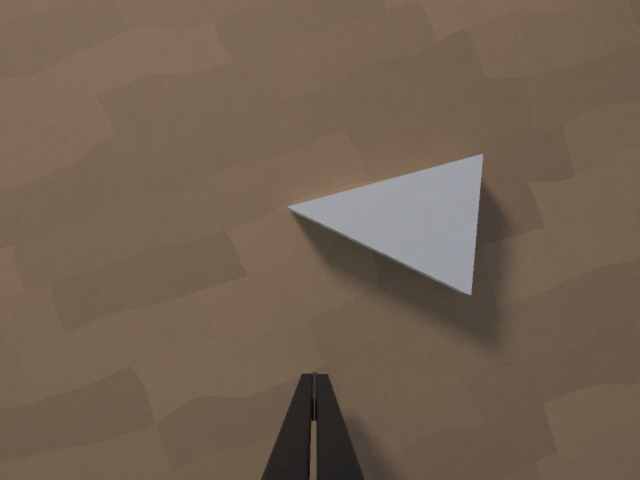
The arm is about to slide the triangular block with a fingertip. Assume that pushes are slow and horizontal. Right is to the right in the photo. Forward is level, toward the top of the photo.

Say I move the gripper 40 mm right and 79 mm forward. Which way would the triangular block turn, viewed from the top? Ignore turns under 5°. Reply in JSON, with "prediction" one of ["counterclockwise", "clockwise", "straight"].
{"prediction": "clockwise"}
